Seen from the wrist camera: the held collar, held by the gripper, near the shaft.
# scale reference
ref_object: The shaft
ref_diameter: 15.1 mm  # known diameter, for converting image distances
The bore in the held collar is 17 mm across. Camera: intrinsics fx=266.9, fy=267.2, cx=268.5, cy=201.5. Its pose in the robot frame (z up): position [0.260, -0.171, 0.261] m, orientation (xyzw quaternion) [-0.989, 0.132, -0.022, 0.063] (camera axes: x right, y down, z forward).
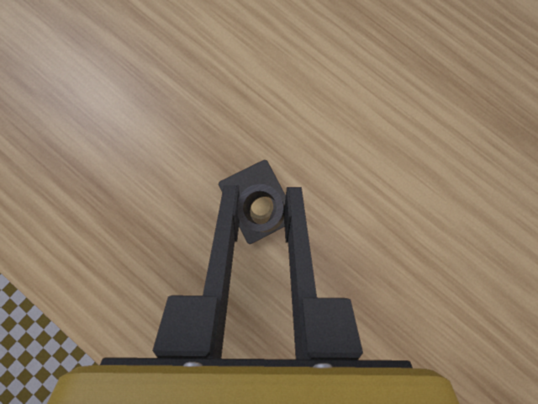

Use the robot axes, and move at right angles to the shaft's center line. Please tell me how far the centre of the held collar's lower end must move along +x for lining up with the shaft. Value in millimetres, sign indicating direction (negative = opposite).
-1
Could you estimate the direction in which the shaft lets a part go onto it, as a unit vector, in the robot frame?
[0.00, 0.00, -1.00]
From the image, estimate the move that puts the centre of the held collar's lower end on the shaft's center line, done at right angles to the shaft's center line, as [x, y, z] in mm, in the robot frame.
[-1.4, 3.9, 0.0]
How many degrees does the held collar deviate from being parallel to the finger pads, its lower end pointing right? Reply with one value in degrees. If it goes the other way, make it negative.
7.9
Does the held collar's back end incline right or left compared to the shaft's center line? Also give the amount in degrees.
left, 7.9°
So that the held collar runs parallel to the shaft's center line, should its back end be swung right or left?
right
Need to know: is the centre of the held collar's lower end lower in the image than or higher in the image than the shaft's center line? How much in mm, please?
lower, 3 mm
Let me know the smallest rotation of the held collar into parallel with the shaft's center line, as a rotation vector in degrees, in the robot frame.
[2, 8, 0]
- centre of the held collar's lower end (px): (264, 211)
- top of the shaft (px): (260, 206)
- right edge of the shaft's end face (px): (270, 206)
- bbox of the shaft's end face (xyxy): [251, 196, 269, 215]
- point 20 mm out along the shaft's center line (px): (260, 201)
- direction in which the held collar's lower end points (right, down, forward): [0.11, 0.13, 0.98]
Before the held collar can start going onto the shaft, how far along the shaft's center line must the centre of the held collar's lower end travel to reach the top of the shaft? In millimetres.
Unclear from nearly end-on: roughly 0 to 15 mm. A side view would help.
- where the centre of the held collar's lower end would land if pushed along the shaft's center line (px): (264, 211)
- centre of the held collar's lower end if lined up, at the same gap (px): (260, 205)
